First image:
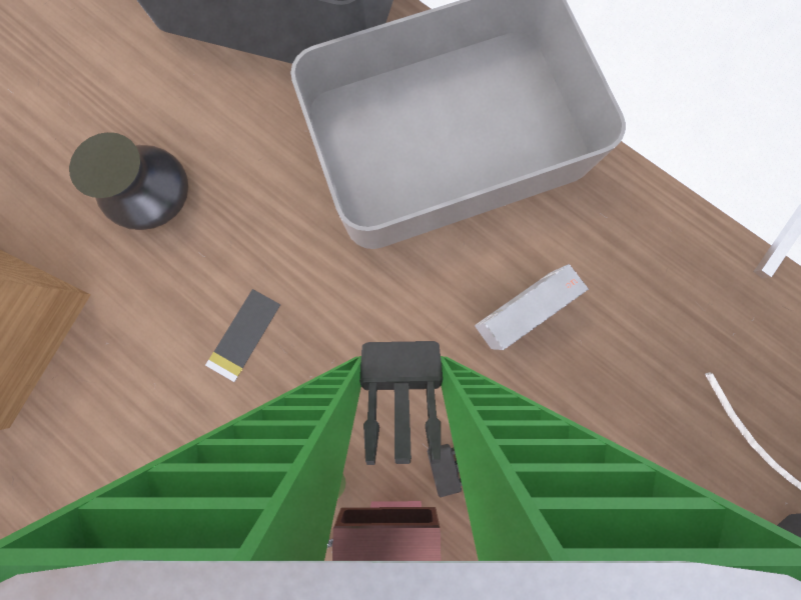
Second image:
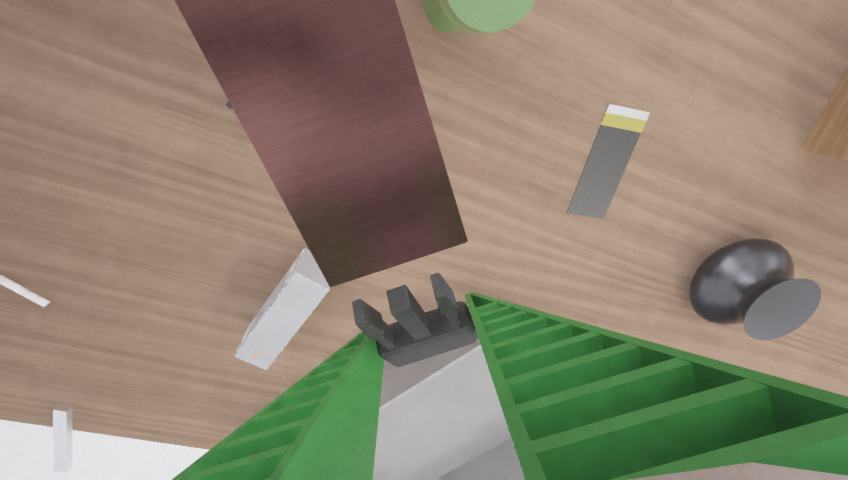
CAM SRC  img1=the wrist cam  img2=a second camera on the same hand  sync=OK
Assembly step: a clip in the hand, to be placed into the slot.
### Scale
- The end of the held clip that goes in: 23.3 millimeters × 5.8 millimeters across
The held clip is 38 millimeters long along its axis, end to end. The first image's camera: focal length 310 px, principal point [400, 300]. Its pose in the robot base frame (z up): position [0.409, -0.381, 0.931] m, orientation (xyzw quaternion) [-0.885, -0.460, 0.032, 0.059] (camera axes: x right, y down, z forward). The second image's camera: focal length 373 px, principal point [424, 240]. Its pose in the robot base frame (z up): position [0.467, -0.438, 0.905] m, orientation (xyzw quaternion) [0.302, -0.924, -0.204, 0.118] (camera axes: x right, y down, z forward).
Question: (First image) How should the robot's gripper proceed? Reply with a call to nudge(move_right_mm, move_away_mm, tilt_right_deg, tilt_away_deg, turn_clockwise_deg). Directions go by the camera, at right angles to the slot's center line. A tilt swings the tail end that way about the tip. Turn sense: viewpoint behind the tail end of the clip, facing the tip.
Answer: nudge(-4.4, -3.2, 0, -31, 0)
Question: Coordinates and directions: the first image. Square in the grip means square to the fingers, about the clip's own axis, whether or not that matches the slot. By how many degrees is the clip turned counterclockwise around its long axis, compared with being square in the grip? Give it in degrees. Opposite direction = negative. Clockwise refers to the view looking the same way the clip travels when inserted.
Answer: 0
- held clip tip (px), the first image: [403, 462]
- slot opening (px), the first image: [387, 515]
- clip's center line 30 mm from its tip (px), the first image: [401, 365]
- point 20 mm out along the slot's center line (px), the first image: [387, 437]
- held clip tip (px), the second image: [397, 298]
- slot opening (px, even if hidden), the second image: [397, 253]
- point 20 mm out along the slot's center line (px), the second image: [428, 327]
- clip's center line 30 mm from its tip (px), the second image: [427, 335]
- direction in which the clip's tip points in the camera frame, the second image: [-0.23, -0.49, -0.84]
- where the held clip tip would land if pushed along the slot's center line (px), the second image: [377, 252]
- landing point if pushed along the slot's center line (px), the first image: [403, 509]
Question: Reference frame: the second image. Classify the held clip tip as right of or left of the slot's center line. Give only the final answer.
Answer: left
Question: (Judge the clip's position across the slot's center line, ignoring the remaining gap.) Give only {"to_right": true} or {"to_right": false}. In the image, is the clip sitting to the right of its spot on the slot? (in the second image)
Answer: {"to_right": false}
